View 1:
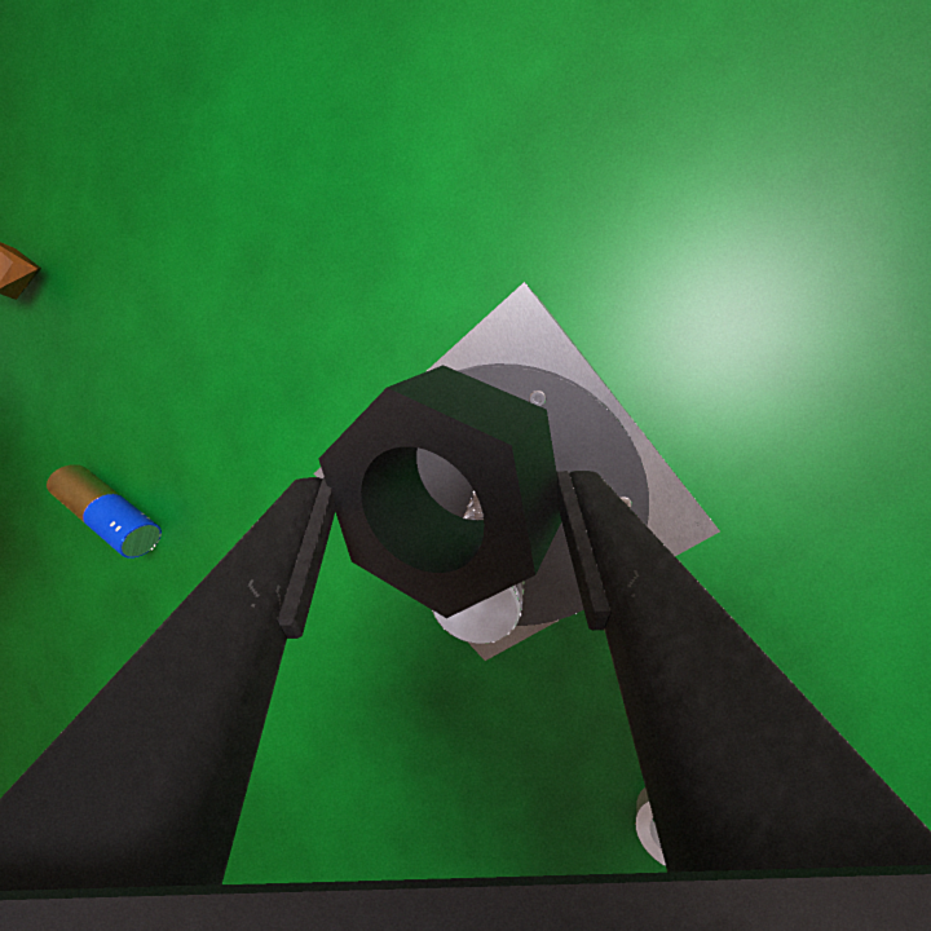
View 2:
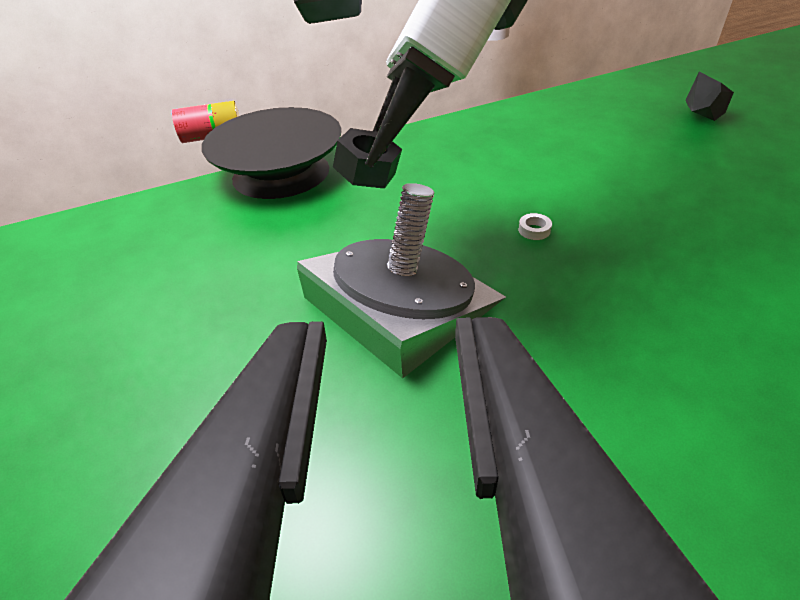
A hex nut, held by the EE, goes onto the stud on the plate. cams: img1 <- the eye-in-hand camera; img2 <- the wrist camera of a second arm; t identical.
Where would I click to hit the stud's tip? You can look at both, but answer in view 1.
(474, 607)

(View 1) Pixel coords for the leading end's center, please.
(466, 468)

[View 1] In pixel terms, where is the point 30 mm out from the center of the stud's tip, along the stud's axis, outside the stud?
(439, 734)

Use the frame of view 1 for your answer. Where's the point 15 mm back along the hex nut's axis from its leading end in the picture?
(425, 506)

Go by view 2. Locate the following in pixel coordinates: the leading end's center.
(364, 171)

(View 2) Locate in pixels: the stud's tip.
(418, 188)

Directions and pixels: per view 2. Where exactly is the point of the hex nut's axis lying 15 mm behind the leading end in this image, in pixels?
(369, 147)

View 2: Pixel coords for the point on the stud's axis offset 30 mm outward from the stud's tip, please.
(429, 137)

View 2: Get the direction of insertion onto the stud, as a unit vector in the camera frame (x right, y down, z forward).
[-0.19, 0.84, 0.51]

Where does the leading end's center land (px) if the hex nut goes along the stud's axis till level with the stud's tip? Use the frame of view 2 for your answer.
(363, 179)

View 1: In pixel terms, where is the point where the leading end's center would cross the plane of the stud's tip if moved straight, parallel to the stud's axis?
(471, 459)

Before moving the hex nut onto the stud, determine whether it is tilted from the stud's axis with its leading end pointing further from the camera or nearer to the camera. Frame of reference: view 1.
nearer

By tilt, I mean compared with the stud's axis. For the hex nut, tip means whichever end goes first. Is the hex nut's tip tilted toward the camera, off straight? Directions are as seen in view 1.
Yes.

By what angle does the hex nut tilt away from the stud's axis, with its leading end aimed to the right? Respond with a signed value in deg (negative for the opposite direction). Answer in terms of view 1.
12

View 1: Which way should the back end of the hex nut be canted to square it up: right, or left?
It should be canted right.

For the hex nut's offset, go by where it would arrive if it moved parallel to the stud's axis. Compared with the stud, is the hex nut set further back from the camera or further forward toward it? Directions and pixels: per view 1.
Further forward

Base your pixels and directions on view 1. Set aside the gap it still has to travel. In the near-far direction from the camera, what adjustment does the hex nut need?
Move it farther from the camera.
